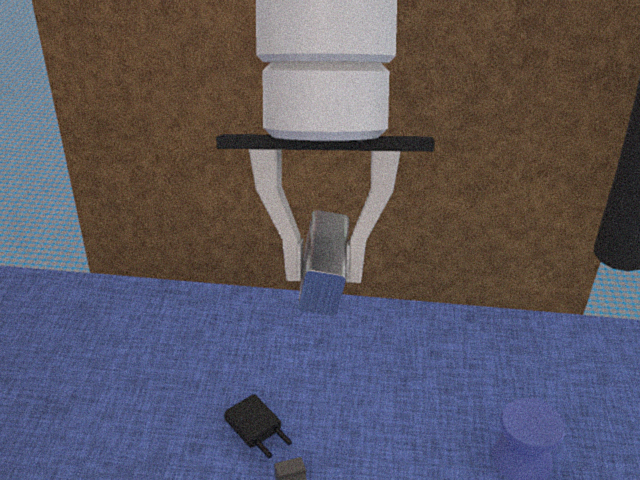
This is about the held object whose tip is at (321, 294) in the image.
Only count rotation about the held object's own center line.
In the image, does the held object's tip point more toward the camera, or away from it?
toward
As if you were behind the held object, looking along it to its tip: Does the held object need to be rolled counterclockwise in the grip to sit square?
no
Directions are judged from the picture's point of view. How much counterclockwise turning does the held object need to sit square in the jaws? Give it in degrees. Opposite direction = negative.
12.0
